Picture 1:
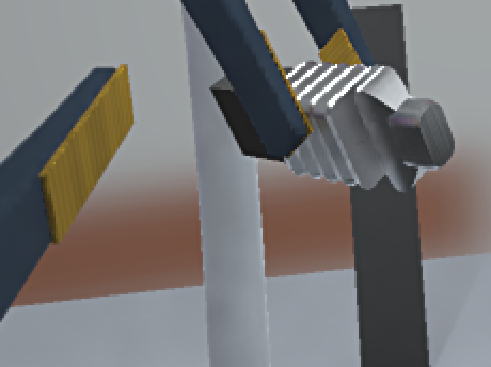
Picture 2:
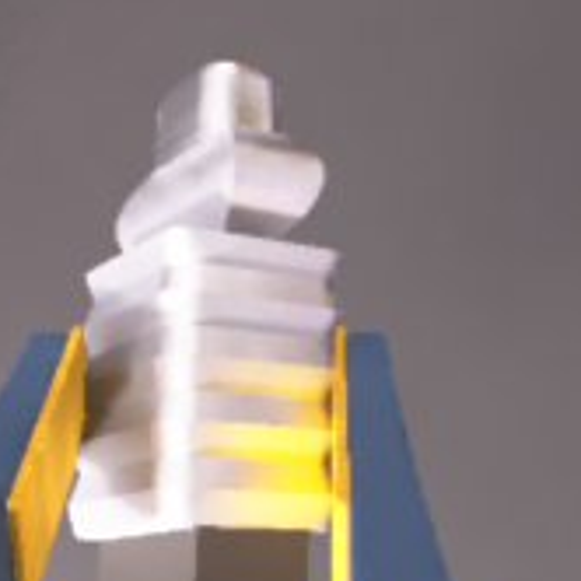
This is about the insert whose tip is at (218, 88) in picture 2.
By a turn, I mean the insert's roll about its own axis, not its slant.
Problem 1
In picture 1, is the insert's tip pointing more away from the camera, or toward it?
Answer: Toward
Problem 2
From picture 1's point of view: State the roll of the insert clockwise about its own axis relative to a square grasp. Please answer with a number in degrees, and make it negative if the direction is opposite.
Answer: -31
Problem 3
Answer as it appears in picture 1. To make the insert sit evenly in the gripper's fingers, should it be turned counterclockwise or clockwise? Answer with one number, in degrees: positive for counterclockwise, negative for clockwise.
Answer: -31
